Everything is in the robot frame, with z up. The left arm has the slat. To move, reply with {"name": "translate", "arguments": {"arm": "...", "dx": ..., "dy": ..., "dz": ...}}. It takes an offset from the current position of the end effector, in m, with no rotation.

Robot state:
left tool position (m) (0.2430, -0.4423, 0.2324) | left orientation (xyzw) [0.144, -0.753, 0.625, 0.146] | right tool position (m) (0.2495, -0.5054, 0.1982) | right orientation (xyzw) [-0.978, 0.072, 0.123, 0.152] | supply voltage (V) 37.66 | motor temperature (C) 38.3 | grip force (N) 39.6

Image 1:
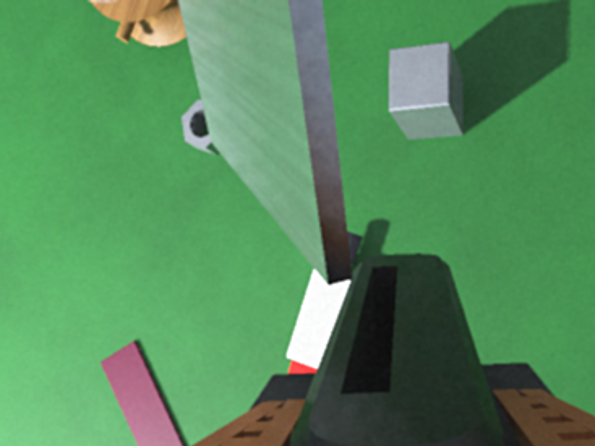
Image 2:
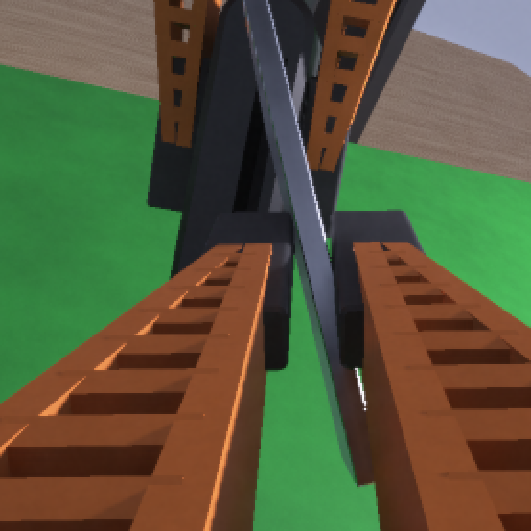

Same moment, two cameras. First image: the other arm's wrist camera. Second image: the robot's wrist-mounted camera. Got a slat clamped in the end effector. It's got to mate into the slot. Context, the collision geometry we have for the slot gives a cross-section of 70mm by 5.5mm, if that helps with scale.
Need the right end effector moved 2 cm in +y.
{"name": "translate", "arguments": {"arm": "right", "dx": 0.0000, "dy": 0.0200, "dz": 0.0000}}
